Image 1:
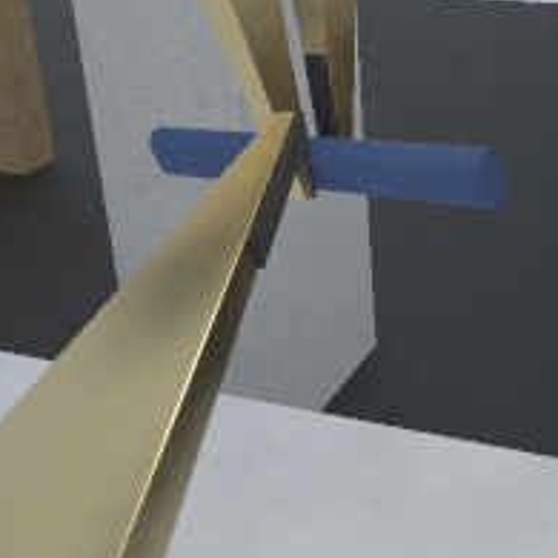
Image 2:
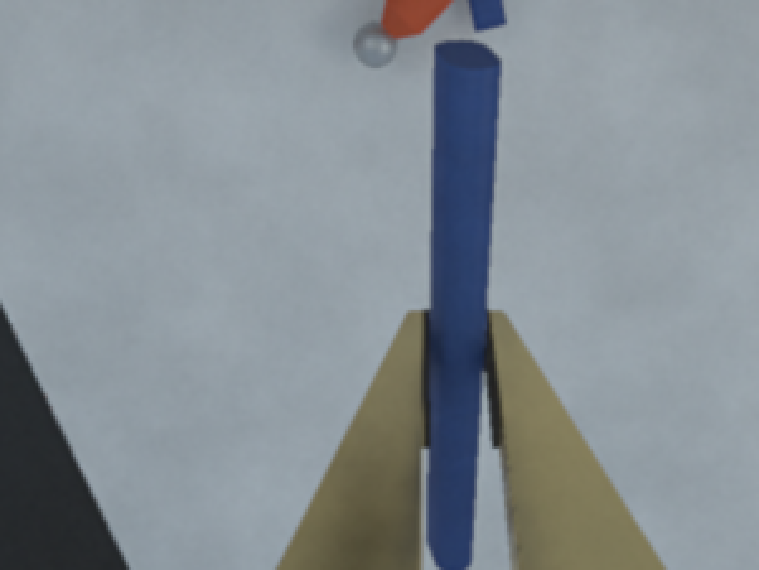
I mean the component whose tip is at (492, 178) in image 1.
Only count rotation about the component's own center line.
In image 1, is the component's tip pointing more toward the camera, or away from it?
toward
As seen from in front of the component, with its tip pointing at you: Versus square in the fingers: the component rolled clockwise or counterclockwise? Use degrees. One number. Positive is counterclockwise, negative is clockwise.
15.5
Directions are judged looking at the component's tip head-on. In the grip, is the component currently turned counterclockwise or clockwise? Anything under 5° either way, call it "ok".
counterclockwise
